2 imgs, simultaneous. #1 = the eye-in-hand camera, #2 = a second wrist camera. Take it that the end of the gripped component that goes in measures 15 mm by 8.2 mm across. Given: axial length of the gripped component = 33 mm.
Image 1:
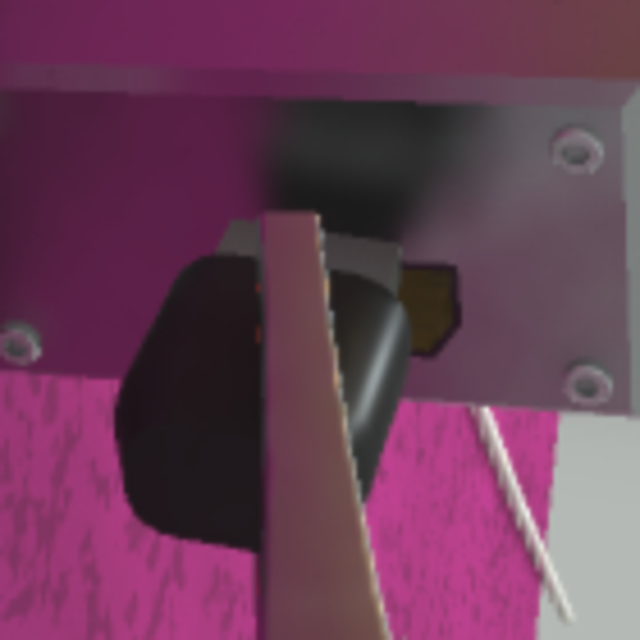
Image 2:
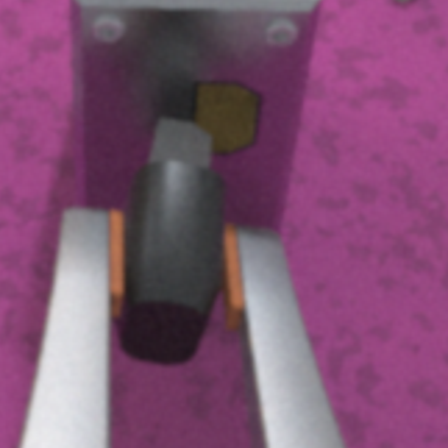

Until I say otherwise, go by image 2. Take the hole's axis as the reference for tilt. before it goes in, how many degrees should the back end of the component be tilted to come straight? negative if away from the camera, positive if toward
-2°
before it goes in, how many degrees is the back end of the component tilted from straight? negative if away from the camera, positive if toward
+2°
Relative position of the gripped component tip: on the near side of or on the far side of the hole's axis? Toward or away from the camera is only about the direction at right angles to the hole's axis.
Far side
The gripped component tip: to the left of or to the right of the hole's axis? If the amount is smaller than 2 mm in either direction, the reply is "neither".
Left
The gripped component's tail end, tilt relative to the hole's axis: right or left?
Left
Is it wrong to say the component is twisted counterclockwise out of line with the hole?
Yes
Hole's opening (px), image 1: [366, 307]
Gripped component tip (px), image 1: [315, 269]
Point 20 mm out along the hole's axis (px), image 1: [315, 447]
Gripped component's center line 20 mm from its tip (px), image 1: [262, 397]
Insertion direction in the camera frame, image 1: [0.28, -0.54, 0.80]
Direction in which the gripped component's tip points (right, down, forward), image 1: [0.26, -0.48, 0.84]
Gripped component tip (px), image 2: [178, 153]
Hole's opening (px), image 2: [225, 119]
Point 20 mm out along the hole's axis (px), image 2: [229, 224]
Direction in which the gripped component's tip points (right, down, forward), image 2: [0.10, -0.74, 0.67]
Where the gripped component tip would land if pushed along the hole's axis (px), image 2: [178, 130]
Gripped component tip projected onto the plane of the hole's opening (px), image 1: [326, 240]
